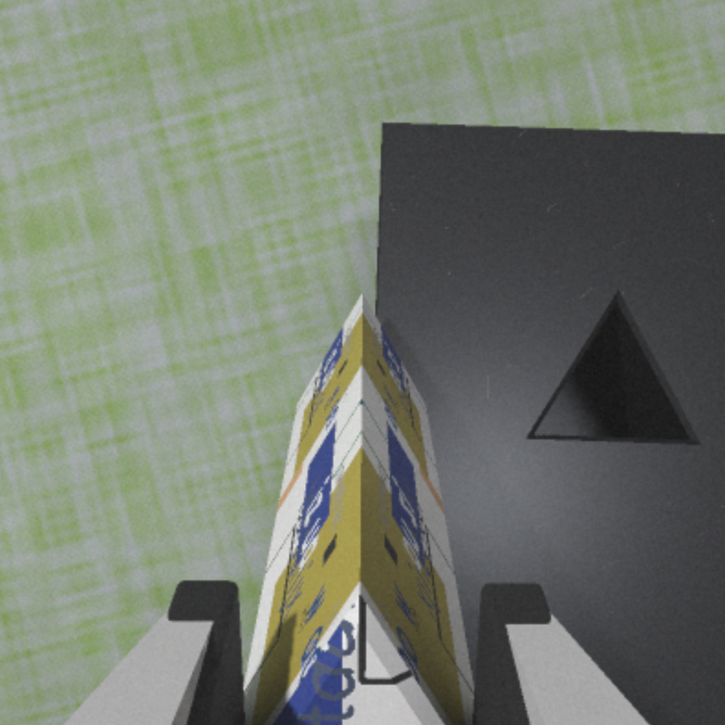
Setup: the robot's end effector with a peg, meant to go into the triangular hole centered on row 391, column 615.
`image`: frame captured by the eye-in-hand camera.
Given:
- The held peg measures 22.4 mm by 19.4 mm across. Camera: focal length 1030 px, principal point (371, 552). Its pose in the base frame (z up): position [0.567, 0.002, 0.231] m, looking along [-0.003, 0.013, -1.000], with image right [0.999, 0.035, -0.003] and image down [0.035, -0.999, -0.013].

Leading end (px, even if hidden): (361, 366)
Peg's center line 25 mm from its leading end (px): (361, 412)
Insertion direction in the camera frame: [0.00, 0.01, 1.00]
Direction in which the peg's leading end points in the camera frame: [-0.01, -0.44, 0.90]
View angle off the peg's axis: 16°
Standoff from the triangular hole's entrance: 3 mm
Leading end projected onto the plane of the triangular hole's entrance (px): (362, 369)
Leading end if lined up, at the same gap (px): (618, 388)

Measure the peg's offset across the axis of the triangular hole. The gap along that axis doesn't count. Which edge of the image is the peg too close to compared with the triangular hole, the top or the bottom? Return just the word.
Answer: top

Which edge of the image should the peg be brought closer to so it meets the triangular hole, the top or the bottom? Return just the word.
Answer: bottom

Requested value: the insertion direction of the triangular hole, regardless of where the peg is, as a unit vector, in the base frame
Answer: [0.00, 0.00, -1.00]

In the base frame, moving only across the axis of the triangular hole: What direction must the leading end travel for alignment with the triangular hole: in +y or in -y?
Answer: -y

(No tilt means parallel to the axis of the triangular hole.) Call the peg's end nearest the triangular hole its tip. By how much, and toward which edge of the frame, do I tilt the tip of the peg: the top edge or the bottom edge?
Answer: 27° toward the bottom edge

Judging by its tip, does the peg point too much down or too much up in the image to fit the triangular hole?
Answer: up

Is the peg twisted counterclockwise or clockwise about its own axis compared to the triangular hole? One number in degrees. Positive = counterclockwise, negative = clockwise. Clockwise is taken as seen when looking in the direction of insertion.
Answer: 1

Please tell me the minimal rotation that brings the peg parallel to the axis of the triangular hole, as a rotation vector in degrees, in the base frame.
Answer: [-27, -1, 0]

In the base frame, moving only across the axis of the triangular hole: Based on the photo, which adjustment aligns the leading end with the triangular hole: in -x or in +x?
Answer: +x

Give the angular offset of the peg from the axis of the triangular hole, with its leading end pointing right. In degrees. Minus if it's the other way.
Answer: 0
